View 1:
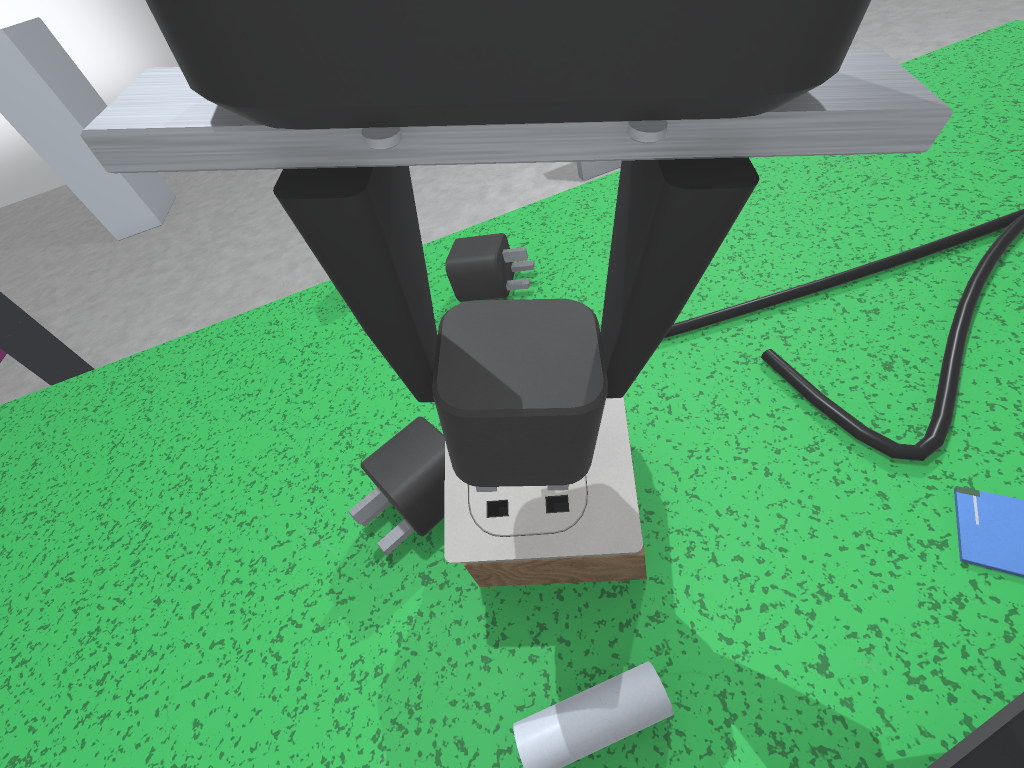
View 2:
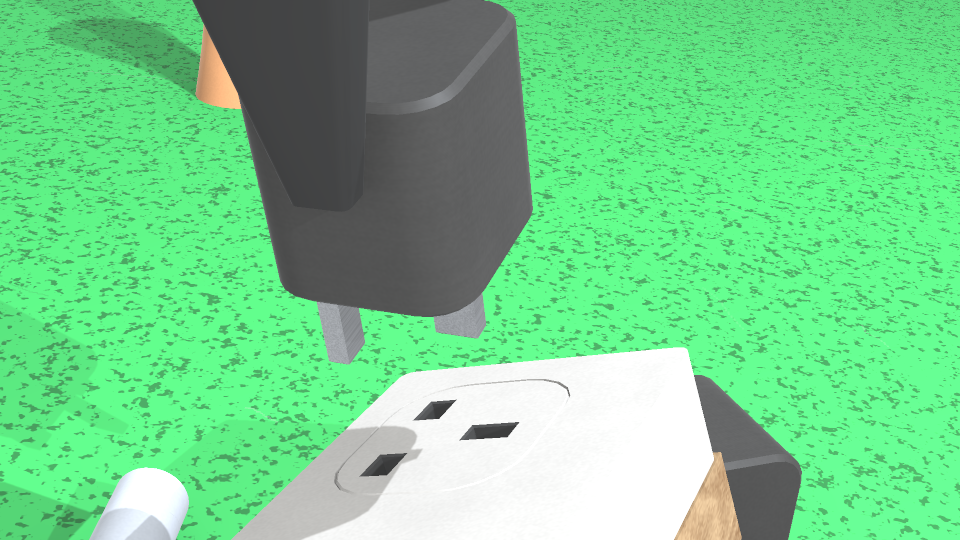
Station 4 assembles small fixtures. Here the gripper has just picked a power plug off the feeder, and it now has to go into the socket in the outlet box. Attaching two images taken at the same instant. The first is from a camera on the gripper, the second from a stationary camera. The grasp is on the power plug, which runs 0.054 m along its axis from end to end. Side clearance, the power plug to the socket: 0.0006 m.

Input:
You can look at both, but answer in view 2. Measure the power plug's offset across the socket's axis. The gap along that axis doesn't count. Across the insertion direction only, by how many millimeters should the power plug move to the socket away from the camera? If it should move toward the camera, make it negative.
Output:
+4.6 mm
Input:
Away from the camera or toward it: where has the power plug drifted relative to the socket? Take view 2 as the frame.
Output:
Toward it
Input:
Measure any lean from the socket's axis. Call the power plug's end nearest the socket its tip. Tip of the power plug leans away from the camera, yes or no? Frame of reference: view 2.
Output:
Yes
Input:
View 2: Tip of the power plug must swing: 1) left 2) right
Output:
2
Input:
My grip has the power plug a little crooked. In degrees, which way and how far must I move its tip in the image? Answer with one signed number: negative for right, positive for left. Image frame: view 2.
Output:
-7°
